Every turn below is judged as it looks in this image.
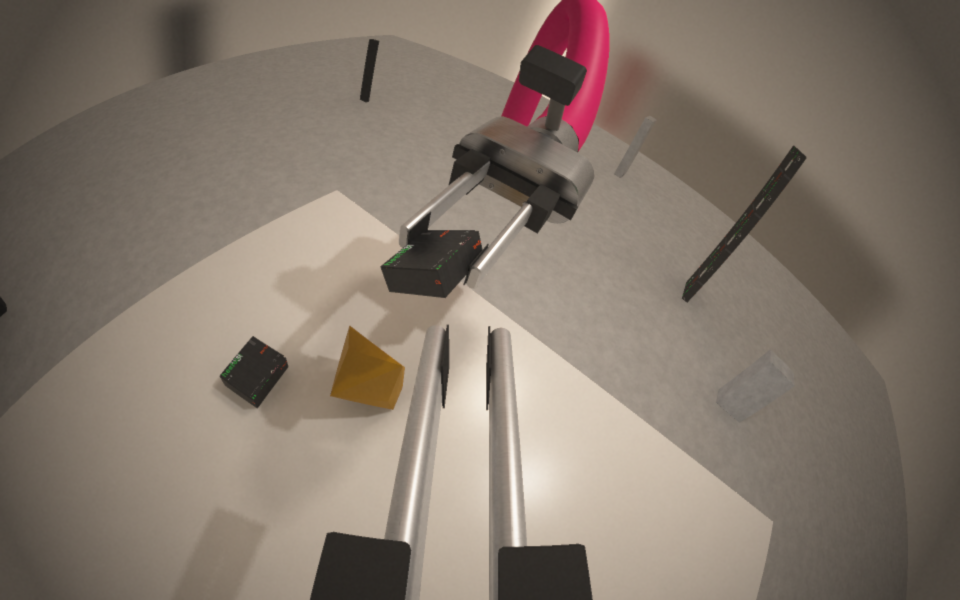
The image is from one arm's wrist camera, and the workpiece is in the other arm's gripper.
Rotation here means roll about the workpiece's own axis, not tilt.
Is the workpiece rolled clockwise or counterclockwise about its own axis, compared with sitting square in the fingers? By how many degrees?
Counterclockwise, 31°

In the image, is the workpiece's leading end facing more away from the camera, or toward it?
Toward
